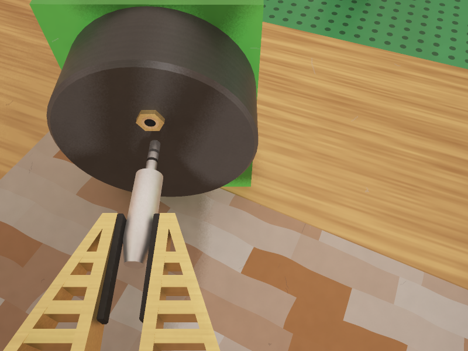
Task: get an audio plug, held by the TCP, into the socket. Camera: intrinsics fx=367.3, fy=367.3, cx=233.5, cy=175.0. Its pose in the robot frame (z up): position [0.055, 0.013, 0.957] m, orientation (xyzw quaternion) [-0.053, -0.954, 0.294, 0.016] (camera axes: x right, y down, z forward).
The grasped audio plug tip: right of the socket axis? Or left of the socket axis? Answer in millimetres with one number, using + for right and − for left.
2.9

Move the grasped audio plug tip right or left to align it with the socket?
Left

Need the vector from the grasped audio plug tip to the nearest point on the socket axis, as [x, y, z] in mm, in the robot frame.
[2.3, -0.3, 2.4]

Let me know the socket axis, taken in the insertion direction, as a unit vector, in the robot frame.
[-0.11, -0.99, 0.00]

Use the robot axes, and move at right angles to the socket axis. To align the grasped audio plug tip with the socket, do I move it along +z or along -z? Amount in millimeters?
2.4 mm +z

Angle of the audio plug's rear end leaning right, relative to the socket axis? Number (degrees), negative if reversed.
-1

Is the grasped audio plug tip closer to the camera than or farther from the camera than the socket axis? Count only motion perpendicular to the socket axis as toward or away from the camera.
Farther

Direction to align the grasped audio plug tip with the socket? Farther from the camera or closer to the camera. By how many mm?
1.6 mm closer
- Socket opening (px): (150,122)
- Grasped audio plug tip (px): (155,142)
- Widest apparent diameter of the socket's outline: 12 px
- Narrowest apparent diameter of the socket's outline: 7 px
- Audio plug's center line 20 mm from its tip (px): (146,192)
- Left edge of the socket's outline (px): (144,121)
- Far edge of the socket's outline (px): (149,126)
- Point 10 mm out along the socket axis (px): (146,145)
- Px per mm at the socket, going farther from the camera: 1.9
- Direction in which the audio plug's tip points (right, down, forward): [0.01, -0.83, 0.56]
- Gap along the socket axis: 6.7 mm
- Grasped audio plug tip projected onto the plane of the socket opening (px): (157,127)
